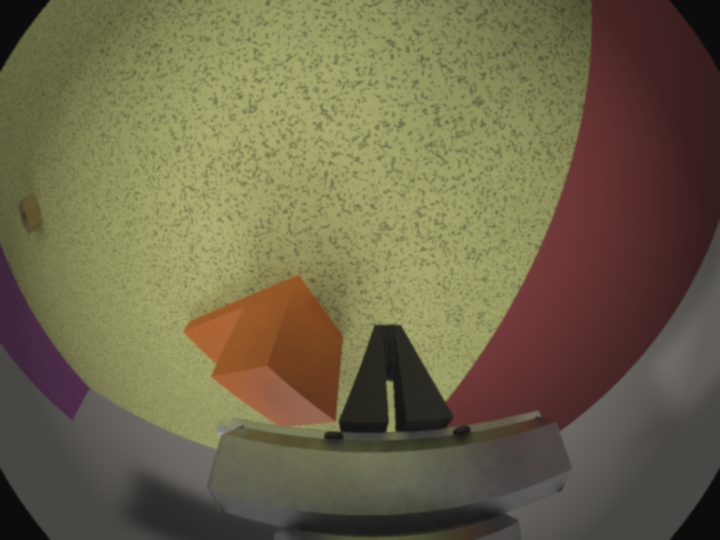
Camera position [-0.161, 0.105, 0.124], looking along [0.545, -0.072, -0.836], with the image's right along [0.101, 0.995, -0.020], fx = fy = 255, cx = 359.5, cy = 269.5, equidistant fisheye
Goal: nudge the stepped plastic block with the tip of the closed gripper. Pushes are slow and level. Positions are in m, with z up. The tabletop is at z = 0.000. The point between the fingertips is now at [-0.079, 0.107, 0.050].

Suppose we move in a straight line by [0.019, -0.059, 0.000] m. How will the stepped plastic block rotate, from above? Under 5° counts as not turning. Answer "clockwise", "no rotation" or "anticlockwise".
anticlockwise

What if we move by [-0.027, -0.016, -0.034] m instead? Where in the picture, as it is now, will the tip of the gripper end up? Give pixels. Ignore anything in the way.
[345, 242]

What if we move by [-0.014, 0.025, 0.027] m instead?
[465, 358]
